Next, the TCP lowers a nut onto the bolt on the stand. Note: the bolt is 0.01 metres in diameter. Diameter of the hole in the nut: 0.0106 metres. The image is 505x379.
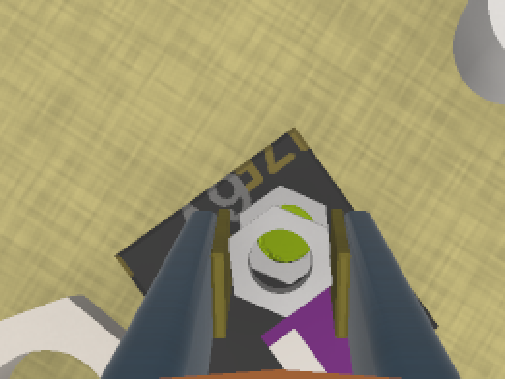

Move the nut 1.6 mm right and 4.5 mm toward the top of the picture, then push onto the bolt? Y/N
No. Swing the nut's back end 4 deg right and 5 deg toward the top of the picture, pivoting on its leading end. Then make that move, and guide it straight on.
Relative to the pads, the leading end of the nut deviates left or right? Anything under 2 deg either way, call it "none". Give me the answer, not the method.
none
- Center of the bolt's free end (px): x=288, y=232
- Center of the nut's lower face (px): x=280, y=258
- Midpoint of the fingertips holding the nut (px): x=280, y=247
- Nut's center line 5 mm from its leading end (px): x=280, y=260
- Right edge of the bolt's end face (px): x=316, y=232
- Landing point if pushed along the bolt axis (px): x=279, y=258
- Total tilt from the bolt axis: 6 deg
